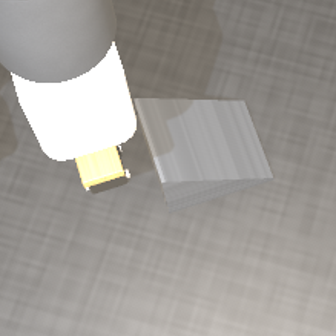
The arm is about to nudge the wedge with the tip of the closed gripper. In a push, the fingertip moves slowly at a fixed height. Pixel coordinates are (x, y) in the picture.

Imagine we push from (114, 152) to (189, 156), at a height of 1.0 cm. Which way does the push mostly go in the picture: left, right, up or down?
right

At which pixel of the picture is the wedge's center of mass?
(190, 150)

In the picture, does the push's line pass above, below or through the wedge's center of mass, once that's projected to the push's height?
Through it

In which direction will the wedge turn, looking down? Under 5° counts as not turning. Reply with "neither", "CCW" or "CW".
neither
